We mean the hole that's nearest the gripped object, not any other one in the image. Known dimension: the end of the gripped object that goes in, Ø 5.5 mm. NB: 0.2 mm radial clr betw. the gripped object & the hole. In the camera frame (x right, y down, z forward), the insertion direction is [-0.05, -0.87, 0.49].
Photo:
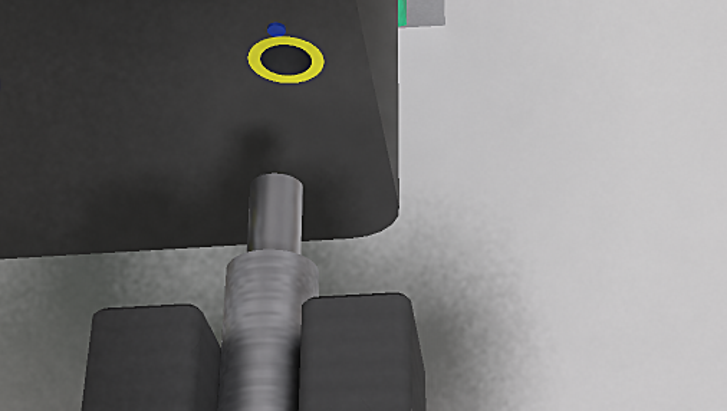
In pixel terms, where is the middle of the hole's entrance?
(286, 60)
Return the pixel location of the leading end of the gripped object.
(277, 180)
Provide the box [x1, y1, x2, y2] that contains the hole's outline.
[260, 44, 311, 75]
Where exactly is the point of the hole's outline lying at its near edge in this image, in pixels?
(286, 44)
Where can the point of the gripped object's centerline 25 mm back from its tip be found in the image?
(266, 398)
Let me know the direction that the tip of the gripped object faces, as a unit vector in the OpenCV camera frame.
[-0.06, -0.87, 0.49]
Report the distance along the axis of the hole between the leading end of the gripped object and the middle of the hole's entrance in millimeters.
17.5 mm
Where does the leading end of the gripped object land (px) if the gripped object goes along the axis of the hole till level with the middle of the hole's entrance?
(283, 49)
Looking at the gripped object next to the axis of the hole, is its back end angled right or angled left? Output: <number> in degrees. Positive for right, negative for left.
0.0
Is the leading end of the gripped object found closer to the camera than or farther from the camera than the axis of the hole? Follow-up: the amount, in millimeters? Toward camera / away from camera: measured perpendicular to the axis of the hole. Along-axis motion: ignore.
Closer, 1.9 mm
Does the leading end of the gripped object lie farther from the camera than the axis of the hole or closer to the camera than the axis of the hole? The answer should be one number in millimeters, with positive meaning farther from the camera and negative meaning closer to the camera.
-1.9
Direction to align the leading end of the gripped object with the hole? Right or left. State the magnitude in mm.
Right, 0.4 mm
